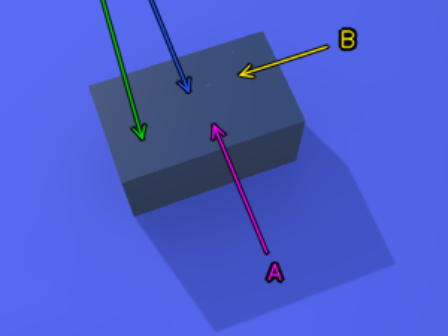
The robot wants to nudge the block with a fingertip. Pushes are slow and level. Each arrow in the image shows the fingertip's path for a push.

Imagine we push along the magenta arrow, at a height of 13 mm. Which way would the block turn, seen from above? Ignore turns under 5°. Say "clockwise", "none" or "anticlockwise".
anticlockwise
